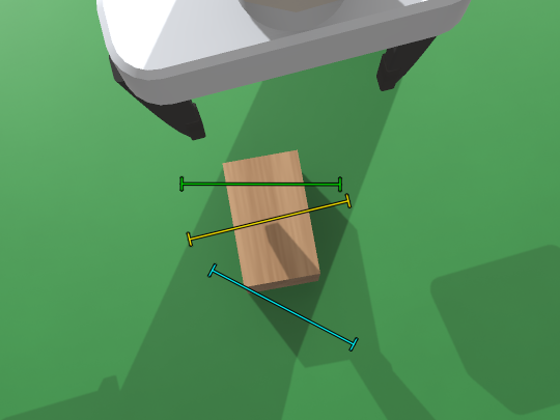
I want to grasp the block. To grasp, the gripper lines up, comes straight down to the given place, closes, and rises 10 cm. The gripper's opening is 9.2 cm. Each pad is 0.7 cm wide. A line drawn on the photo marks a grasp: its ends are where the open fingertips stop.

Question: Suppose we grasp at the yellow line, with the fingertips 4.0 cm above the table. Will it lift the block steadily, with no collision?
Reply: Yes
